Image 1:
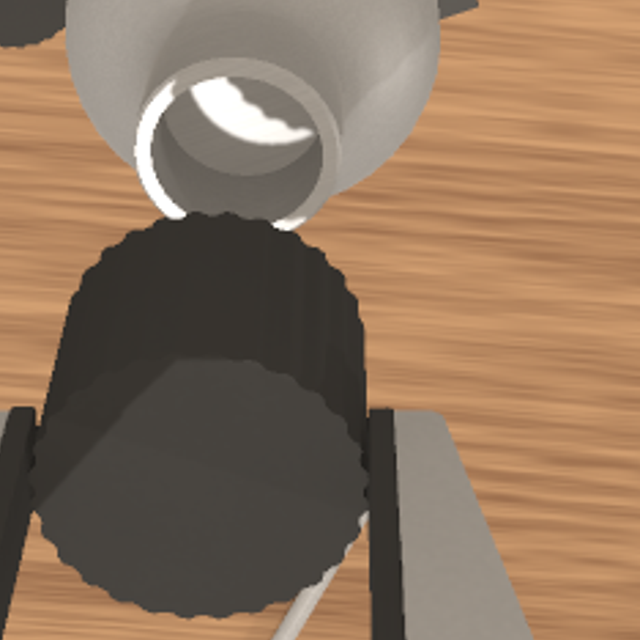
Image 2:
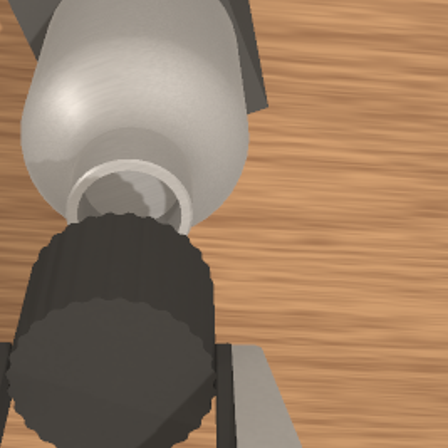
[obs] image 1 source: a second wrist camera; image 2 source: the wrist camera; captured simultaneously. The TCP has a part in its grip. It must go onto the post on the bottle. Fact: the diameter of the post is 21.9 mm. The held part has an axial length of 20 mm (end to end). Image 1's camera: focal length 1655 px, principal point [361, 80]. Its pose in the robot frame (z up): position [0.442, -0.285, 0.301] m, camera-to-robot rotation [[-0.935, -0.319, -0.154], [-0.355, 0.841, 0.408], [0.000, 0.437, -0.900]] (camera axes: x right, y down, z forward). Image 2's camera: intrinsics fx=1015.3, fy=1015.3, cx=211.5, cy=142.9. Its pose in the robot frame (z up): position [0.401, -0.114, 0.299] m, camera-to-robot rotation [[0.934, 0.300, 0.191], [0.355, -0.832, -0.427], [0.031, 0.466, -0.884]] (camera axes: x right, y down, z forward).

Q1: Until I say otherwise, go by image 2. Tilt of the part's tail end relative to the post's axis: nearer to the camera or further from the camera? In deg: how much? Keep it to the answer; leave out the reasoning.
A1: 1° nearer
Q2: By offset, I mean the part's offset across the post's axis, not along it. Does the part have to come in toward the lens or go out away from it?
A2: out
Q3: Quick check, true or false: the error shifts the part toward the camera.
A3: True
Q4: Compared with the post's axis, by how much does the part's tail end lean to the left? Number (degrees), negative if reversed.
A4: 1
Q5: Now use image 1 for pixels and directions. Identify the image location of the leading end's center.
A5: [215, 339]
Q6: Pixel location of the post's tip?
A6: [236, 154]
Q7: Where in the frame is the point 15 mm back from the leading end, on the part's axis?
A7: [204, 448]
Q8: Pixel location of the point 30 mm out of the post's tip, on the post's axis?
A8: [213, 318]
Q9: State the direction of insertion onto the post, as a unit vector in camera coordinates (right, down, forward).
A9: [0.00, -0.44, 0.90]
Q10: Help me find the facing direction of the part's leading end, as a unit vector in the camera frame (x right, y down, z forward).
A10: [-0.02, -0.45, 0.89]
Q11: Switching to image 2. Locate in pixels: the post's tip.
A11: [129, 216]
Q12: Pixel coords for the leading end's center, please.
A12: [121, 291]
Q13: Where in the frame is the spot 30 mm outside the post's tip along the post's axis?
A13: [121, 325]
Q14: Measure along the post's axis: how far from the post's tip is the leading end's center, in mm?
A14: 27 mm
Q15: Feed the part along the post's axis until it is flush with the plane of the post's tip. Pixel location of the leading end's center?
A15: [129, 195]
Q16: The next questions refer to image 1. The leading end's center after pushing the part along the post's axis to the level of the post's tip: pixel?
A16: [236, 188]
